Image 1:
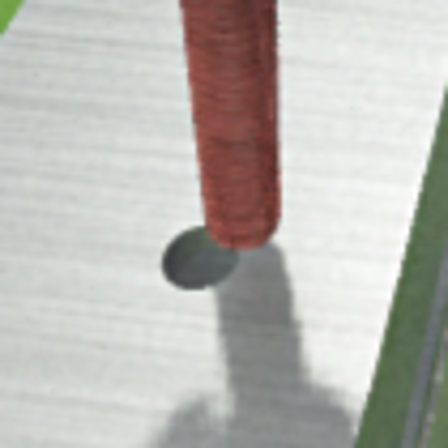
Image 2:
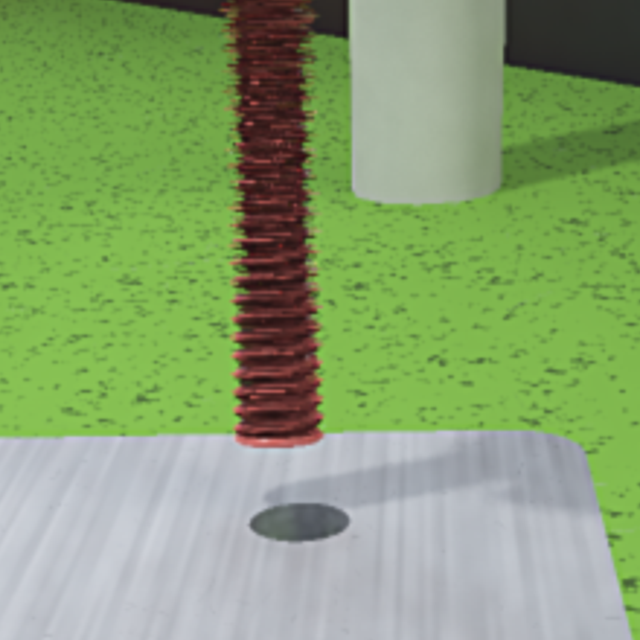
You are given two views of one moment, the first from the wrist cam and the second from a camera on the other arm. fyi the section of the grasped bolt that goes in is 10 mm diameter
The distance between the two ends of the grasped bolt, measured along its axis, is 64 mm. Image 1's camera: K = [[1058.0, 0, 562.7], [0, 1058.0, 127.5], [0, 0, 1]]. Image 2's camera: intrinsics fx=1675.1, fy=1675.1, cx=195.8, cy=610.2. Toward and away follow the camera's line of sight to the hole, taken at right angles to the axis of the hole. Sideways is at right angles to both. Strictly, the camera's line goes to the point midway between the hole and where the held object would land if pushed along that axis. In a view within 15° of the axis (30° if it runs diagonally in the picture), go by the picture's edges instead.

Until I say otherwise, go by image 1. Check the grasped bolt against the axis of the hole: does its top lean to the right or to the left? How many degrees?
right, 8.4 degrees

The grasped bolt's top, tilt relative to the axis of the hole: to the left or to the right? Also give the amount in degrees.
right, 8.4 degrees

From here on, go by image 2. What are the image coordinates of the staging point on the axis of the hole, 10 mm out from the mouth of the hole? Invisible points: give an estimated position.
(296, 431)

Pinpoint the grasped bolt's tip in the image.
(279, 441)

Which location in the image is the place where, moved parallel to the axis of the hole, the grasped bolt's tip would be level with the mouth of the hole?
(281, 498)

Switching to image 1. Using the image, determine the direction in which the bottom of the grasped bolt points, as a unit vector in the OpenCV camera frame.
[-0.20, 0.60, 0.77]

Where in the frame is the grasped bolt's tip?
(243, 220)

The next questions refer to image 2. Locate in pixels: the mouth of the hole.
(299, 521)

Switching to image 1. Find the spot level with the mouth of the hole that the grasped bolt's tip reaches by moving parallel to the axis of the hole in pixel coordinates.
(253, 247)

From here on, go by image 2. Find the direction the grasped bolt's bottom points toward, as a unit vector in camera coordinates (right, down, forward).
[0.04, 0.96, 0.26]

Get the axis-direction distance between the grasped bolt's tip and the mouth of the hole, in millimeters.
6.6 mm

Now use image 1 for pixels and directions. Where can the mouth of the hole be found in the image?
(200, 257)

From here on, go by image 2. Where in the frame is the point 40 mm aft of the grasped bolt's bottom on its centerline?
(269, 48)

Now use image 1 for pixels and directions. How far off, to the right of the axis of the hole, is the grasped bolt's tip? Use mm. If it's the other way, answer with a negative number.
6.8

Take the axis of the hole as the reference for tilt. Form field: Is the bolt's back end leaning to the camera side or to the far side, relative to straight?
The back end leans 6.1° to the camera side.

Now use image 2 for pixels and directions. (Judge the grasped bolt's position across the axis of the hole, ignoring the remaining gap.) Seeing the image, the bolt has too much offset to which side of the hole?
The left
